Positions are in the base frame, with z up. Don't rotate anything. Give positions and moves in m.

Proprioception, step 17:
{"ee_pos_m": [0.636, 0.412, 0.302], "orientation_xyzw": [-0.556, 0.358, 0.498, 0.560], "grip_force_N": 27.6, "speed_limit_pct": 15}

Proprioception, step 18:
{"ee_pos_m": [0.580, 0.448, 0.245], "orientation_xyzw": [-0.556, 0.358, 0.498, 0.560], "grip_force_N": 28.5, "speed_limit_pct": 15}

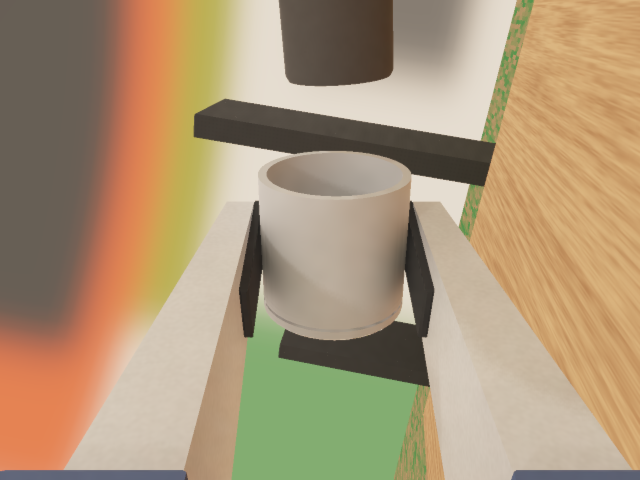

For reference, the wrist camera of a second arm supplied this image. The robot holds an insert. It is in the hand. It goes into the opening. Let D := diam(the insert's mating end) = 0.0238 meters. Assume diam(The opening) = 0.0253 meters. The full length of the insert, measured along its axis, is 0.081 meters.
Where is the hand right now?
[0.580, 0.448, 0.245]
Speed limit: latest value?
15%
